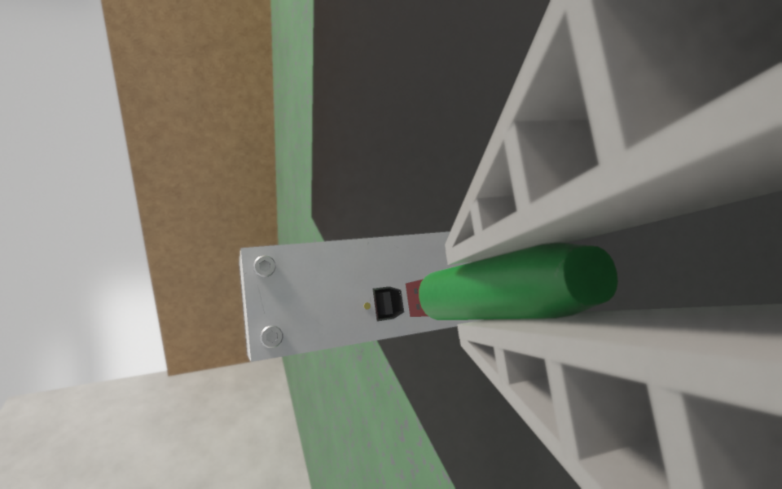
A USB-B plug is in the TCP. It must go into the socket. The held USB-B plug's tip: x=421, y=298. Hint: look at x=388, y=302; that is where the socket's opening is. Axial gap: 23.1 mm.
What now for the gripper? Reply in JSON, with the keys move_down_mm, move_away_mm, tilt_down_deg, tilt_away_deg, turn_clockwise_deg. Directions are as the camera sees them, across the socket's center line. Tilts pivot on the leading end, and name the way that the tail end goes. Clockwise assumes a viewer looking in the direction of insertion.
{"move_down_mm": 0.0, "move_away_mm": 0.2, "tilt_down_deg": 0, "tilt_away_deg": 0, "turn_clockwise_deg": 0}
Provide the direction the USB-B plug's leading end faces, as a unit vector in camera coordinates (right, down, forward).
[-0.35, 0.18, 0.92]
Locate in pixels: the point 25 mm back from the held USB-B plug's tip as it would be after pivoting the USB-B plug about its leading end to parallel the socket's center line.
x=477, y=290
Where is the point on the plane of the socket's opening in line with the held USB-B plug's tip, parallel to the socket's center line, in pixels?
x=388, y=303
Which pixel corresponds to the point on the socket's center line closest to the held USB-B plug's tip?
x=421, y=298
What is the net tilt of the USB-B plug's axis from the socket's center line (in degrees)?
0.2
